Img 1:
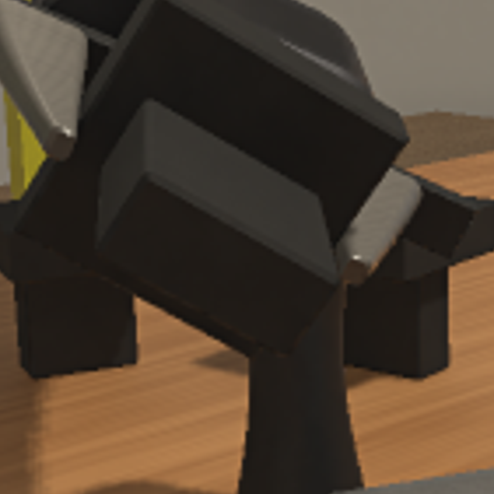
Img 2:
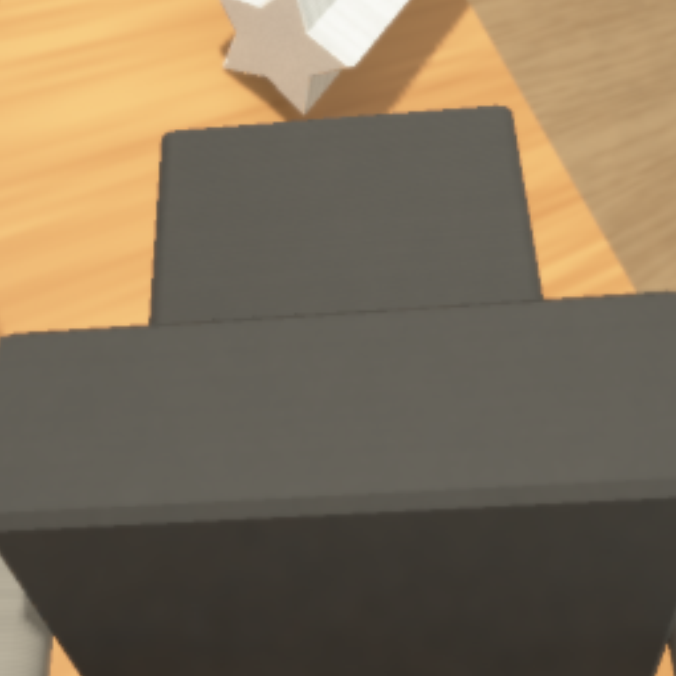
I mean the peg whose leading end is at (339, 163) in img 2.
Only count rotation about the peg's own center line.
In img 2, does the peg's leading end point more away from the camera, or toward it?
Away
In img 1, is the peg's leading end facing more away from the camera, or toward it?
Toward
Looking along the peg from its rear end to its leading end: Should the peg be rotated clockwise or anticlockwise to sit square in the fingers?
Clockwise
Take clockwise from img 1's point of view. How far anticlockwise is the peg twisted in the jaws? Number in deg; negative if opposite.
-6.5
